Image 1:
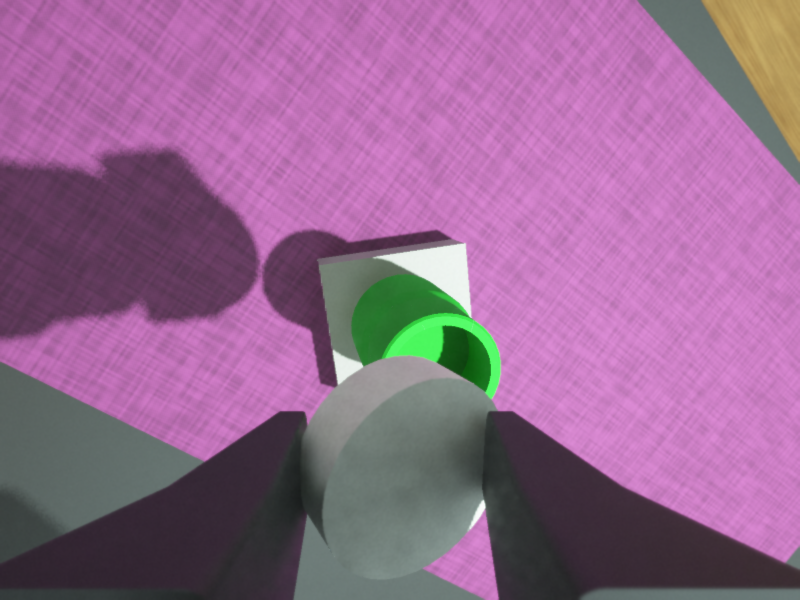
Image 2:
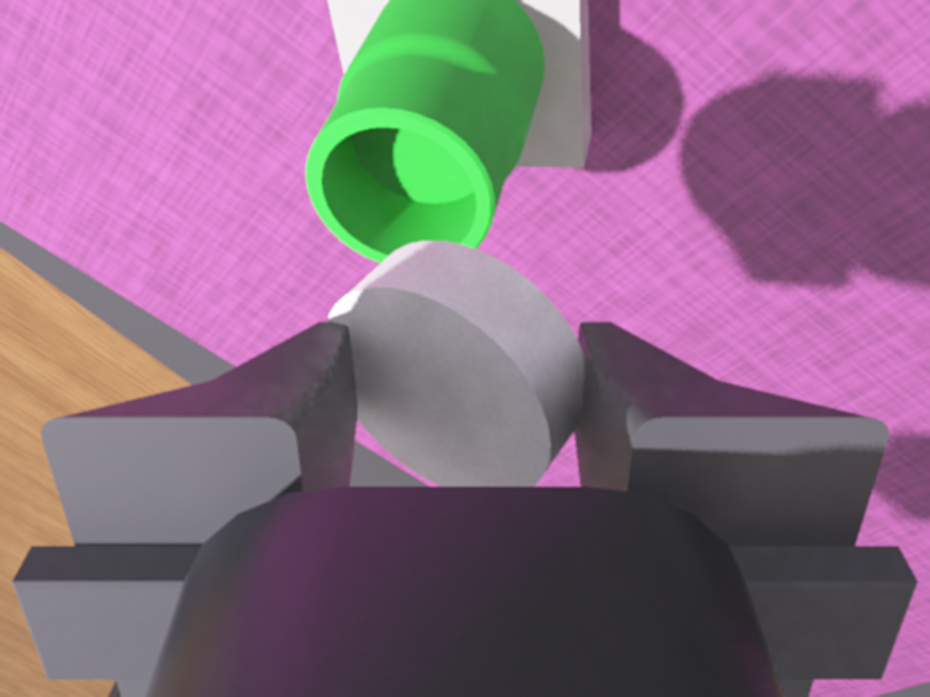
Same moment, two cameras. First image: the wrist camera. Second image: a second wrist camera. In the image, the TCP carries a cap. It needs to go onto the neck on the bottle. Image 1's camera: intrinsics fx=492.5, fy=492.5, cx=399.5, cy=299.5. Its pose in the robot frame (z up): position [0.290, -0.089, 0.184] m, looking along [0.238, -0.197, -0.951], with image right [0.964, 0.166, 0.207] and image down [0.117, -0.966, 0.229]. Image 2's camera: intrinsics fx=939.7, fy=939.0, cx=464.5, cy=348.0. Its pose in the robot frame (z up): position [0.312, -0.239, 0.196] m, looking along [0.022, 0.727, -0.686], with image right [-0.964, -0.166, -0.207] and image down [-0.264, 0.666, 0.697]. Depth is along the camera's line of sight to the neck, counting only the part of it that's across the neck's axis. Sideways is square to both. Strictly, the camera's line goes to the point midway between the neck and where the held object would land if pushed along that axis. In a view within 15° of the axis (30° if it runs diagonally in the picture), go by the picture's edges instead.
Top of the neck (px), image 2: (398, 196)
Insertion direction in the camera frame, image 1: [-0.21, -0.23, 0.95]
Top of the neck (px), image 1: (441, 375)
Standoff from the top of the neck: 34.0 mm
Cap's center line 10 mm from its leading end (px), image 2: (440, 389)
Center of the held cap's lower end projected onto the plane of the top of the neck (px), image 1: (364, 380)
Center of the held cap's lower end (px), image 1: (388, 447)
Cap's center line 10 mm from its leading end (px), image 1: (416, 473)
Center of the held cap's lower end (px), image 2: (476, 348)
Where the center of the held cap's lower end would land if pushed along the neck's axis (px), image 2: (514, 213)

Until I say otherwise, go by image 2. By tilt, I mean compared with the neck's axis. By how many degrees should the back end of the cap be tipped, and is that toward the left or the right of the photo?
19°, toward the right.

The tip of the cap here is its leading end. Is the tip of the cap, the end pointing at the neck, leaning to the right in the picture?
Yes
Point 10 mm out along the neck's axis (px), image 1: (453, 390)
